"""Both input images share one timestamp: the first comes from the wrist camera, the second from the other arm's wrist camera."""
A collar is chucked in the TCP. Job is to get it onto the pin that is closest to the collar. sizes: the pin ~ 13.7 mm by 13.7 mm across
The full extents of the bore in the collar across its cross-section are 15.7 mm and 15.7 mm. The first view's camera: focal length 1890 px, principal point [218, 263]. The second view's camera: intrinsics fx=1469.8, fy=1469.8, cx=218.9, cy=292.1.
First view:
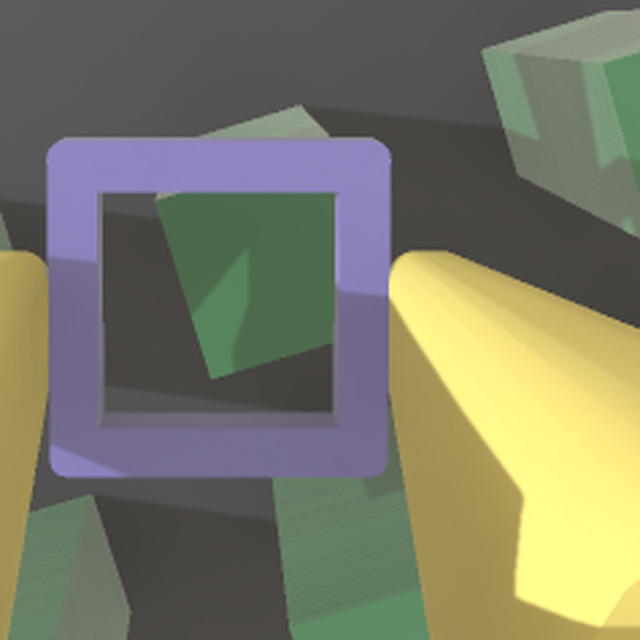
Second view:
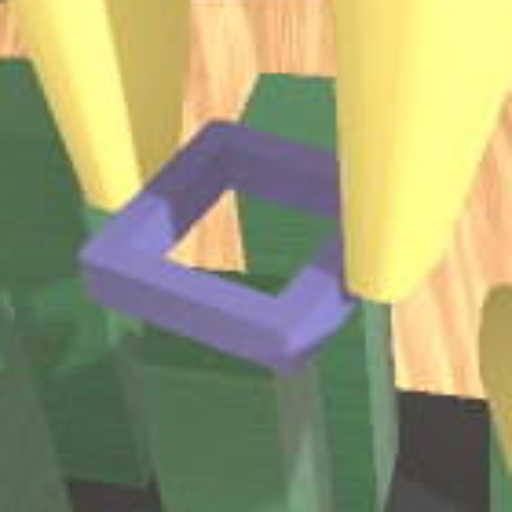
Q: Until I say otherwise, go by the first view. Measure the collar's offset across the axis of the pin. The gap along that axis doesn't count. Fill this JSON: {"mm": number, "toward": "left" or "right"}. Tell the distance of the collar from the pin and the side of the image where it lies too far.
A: {"mm": 4.0, "toward": "left"}

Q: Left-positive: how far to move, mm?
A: -4.0 mm

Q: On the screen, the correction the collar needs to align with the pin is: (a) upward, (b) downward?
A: (a) upward

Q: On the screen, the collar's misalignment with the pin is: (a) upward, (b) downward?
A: (b) downward

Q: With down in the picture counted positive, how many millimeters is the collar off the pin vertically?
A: 1.5 mm

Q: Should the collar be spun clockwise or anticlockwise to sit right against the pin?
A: anticlockwise

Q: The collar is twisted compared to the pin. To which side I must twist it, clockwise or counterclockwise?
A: Counterclockwise
